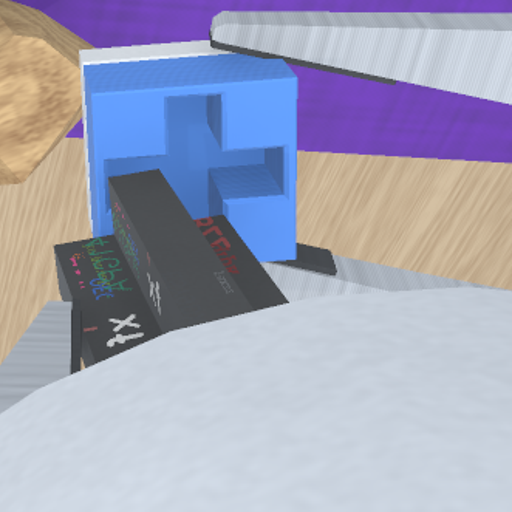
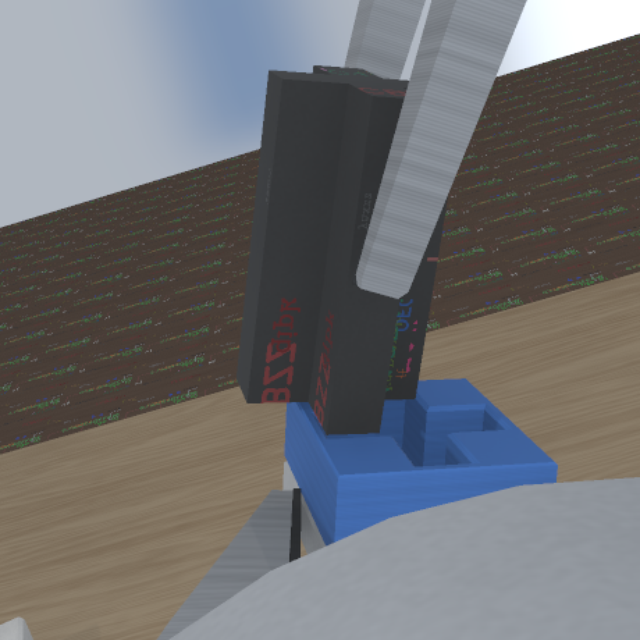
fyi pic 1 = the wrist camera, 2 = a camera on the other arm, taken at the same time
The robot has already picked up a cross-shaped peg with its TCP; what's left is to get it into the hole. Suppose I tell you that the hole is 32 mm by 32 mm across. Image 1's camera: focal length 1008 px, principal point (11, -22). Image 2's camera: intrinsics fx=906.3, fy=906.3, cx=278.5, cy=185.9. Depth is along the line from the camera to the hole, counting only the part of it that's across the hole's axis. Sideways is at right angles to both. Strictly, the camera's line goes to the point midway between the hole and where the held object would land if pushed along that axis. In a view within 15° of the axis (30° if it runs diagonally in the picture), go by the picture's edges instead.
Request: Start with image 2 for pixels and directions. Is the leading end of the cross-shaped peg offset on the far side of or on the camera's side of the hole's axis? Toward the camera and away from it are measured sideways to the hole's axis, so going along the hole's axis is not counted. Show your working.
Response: Image 2: leading end at (325, 388), hole at (411, 420)
Image 1: leading end at (141, 252), hole at (197, 179)
Let g be the gap along the axis, d the offset away from image 2's camera, and s the offset to the right in image 2
s ≈ -15.5 mm
In image 2 it looks 4.0 mm out along the axis: 0.92 g + 0.4 d + 0.02 s = 4.0
In image 1 it looks -14.6 mm across the axis (right is positive): -0.78 d + 0.63 s = -14.6
Solving: g = 2.0 mm, d = 6.2 mm
Answer: Far side

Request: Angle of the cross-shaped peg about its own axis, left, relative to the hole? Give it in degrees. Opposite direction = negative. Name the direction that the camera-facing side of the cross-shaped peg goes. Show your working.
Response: Across its leading end, its midline runs from (241, 390) to (405, 387)
Matched to the hole, that would run from (240, 388) to (407, 389)
So it's rolled about 3° right
Answer: -3

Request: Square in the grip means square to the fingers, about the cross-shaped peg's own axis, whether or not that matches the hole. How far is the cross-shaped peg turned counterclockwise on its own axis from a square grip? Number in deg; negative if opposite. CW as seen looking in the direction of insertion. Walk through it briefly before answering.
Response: Across its leading end, its midline runs from (241, 390) to (405, 387)
Square in the fingers, that would run from (239, 385) to (408, 391)
So it's rolled about 6° counterclockwise
Answer: 6

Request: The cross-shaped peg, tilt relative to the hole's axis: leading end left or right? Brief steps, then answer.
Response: Leading end at (325, 388)
50 mm back along its center line: (361, 122)
If it were straight, that would be at (339, 117)
The difference has a component of 22.5 px right
At about 5.82 px/mm, that's 22.5 / 5.82 = 3.9 mm
Its tail end leans asin(3.9 / 50) = 4° that way, so its leading end points left
Answer: Left

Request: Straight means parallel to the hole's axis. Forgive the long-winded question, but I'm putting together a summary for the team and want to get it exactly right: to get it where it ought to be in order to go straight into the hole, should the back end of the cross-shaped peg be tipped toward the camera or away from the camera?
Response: Away

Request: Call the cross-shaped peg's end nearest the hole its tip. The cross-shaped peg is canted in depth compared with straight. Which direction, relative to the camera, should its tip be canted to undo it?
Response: Toward the camera
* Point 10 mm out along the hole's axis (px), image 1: (209, 207)
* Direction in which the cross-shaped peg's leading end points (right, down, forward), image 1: [-0.13, -0.22, 0.97]
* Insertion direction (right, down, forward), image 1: [-0.03, -0.28, 0.96]
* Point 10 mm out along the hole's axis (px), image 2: (414, 366)
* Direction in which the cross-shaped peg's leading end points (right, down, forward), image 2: [-0.11, 0.96, 0.25]
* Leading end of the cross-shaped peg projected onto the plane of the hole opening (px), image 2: (325, 399)
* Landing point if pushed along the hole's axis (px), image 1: (139, 247)
